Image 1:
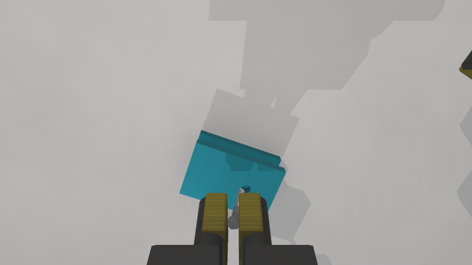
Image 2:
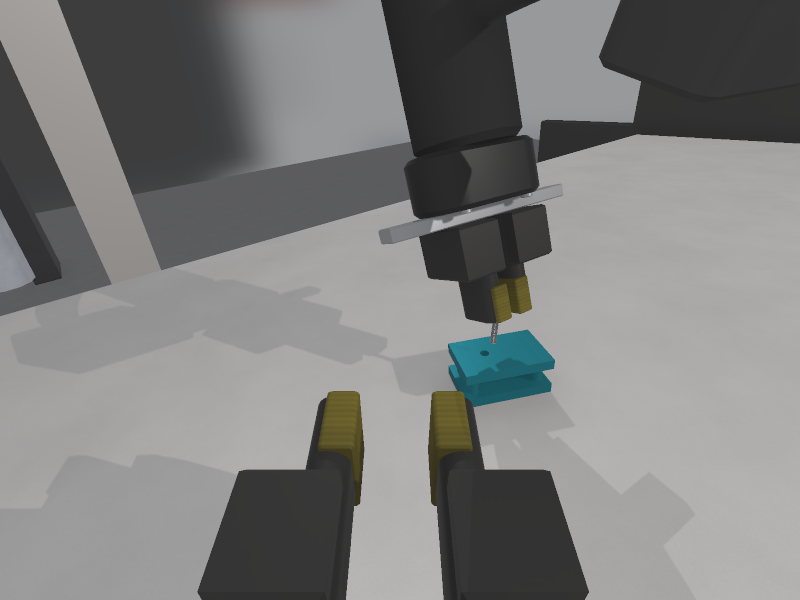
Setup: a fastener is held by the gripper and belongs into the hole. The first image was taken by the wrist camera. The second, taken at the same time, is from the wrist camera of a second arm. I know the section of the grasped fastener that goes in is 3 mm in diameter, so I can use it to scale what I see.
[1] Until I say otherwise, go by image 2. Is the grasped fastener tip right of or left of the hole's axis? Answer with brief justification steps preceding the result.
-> Tip at (492, 342), hole at (484, 353)
Gap along the axis ≈ 7.3 mm
Pushed straight in, it lands at (492, 354)
Its miss has a component of 7.9 px right
Scale that way ≈ 2.06 px/mm
Offset = 7.9 / 2.06 = 3.8 mm
So: right
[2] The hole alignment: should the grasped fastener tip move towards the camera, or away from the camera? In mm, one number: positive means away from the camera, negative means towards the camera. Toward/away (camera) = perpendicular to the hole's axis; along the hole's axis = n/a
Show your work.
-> Image 2: tip at (492, 342), hole at (484, 353)
Image 1: tip at (241, 191), hole at (246, 189)
Let g be the gap along the axis, d the offset away from image 2's camera, and s the offset to the right in image 2
s ≈ 3.8 mm
In image 2 it looks 5.4 mm out along the axis: 0.81 g + 0.59 d - 0.01 s = 5.4
In image 1 it looks -2.0 mm across the axis (right is positive): -0.74 d - 0.67 s = -2.0
Solving: g = 7.3 mm, d = -0.7 mm
So: 0.7
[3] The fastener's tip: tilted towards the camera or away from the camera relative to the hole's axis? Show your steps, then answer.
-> Tip at (492, 342)
10 mm back along its center line: (495, 323)
If it were straight, that would be at (493, 325)
The difference has a component of 1.9 px away from the camera
At about 1.13 px/mm, that's 1.9 / 1.13 = 1.7 mm
Its tail end leans asin(1.7 / 10) = 10° that way, so its tip points towards the camera
So: towards
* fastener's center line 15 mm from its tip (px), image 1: (236, 212)
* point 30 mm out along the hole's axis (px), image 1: (248, 229)
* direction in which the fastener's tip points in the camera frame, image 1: [0.17, -0.37, 0.91]
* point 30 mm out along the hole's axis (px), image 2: (486, 300)
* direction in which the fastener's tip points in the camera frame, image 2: [-0.04, 0.94, 0.35]
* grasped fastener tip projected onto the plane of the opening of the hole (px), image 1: (241, 183)
